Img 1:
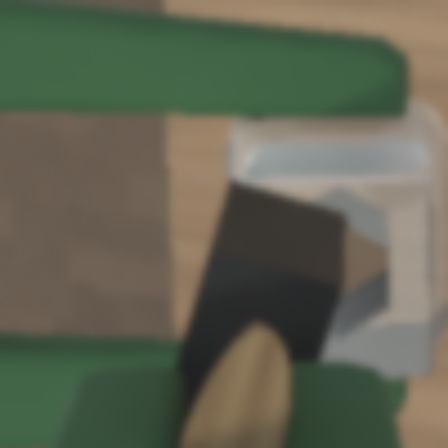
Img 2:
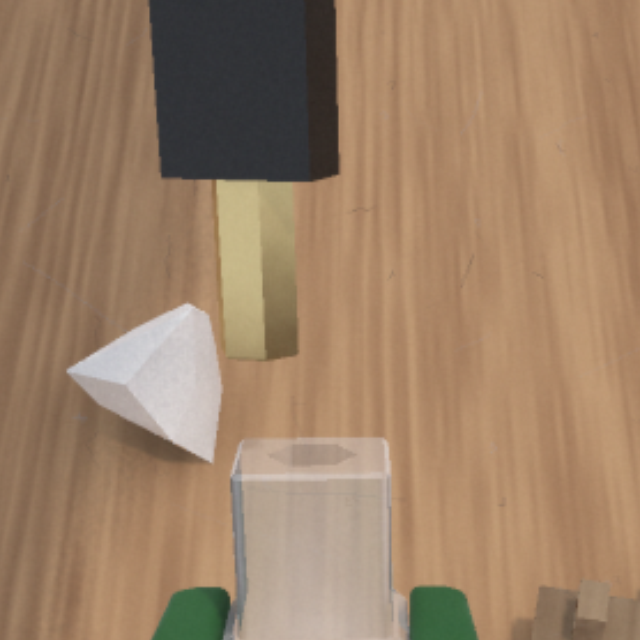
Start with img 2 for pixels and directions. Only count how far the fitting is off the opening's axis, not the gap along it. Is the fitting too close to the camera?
Yes.
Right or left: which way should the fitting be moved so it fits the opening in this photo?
right
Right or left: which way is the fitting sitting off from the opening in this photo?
left
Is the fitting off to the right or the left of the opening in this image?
The left
